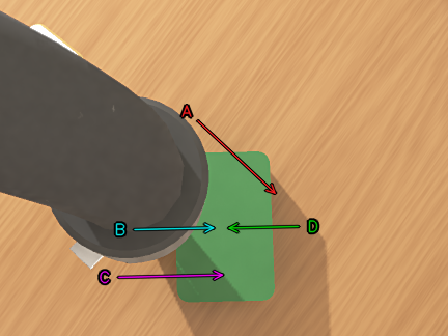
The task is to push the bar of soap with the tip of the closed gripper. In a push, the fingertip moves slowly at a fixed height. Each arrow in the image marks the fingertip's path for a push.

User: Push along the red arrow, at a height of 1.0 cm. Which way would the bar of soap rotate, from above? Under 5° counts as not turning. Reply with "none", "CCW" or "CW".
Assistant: CW
